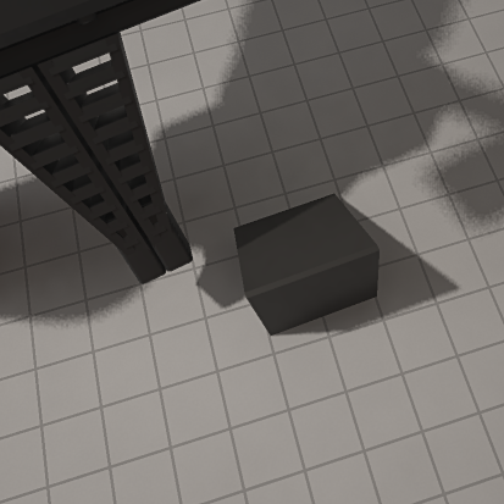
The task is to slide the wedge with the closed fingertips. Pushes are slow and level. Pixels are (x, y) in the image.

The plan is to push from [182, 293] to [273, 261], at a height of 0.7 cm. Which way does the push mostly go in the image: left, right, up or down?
right

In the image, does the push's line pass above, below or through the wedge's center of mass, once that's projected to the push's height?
Above it

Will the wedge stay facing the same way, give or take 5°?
No
